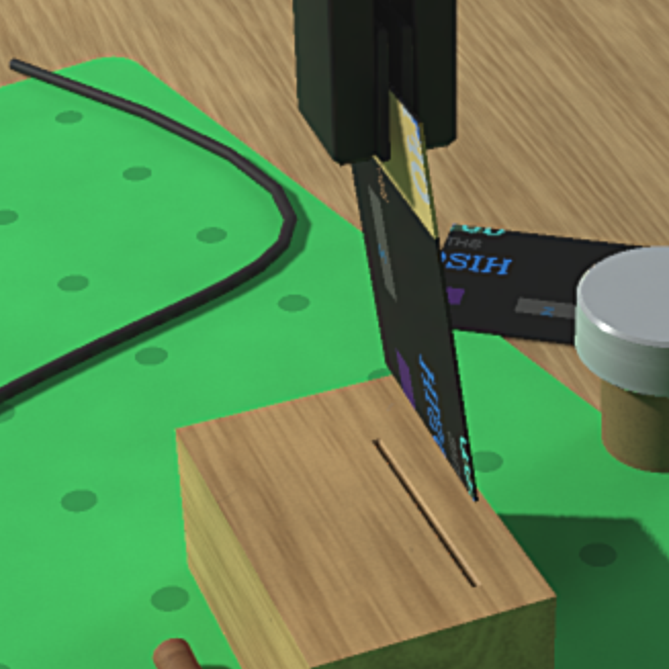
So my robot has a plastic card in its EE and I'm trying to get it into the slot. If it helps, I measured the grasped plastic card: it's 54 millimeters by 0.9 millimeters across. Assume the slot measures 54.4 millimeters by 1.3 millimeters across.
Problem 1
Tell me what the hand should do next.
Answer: Tilt the plastic card's rear end 6.9° right, pivoting on its tip. Roll it 3.0° counterclockwise, as seen from its rear end. Shift the plastic card 1.5 mm left and 2.1 mm farther from the camera. Then push it straight in.
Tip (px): (430, 430)
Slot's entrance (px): (423, 509)
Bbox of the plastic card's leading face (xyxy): [387, 367, 476, 499]
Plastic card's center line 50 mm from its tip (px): (396, 226)
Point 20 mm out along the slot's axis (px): (422, 434)
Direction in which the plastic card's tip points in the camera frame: [0.13, 0.81, 0.58]
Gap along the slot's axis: 22.7 mm
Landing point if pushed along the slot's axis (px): (430, 515)
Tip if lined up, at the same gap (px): (422, 424)
